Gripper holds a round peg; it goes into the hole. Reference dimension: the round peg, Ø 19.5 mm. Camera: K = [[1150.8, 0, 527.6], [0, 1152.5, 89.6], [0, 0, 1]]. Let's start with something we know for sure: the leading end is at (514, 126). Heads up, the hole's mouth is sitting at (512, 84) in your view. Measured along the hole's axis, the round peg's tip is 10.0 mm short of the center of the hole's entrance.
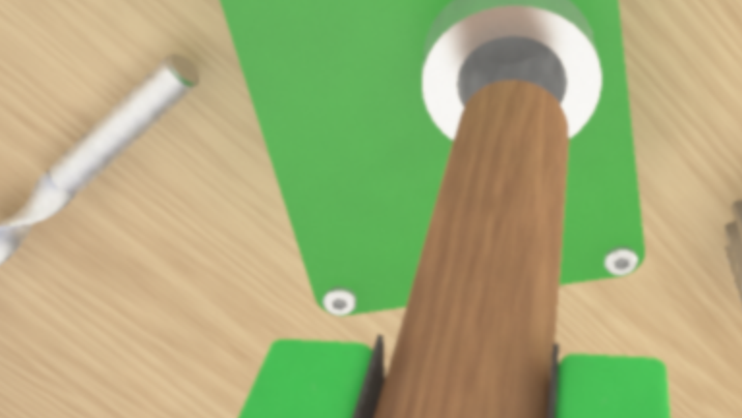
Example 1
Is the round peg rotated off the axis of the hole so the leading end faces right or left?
right
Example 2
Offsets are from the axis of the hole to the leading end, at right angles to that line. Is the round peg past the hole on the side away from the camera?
Yes
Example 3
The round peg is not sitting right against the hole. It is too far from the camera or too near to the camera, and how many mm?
Too far from the camera, by 2 mm.
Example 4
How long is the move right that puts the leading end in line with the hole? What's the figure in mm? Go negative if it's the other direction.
0
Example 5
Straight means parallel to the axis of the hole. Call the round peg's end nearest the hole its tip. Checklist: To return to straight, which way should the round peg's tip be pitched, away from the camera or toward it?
The tip should be pitched 10° toward the camera.
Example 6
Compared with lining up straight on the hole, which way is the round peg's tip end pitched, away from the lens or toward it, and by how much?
Away from the lens, 10°
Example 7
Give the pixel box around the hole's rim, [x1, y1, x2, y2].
[456, 36, 567, 130]
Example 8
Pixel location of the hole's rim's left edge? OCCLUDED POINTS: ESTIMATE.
(456, 89)
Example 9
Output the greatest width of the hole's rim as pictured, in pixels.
111 px
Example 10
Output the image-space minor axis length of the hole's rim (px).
94 px
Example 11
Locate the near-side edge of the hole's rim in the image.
(508, 36)
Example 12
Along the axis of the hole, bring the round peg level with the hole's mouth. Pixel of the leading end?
(511, 96)
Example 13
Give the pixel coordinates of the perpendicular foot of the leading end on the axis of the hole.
(514, 114)
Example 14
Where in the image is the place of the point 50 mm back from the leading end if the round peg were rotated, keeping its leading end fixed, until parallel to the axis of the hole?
(531, 326)
